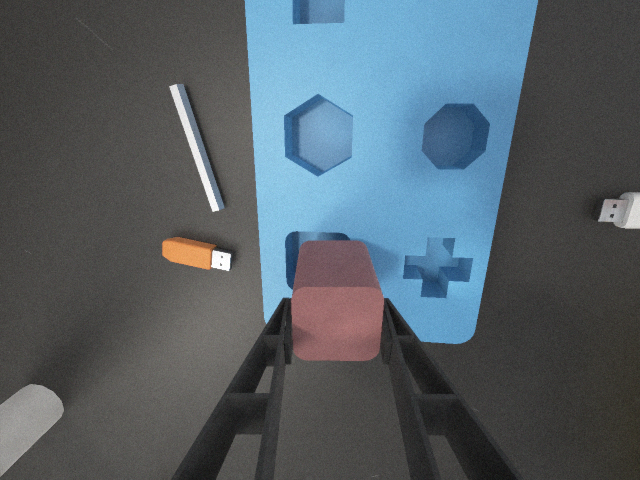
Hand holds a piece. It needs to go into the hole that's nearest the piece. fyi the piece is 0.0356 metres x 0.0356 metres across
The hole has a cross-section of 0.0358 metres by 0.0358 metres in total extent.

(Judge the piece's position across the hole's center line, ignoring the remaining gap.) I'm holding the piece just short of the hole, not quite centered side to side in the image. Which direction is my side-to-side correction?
Leftward.
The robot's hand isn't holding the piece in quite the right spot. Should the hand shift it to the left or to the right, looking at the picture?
It should shift it to the left.
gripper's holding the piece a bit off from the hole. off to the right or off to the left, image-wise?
to the right
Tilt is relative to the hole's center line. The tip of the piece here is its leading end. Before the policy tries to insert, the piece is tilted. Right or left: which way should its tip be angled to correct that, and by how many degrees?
Right, 6 degrees
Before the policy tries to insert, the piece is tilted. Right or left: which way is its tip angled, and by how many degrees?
Left, 6 degrees
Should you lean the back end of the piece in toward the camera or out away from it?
toward
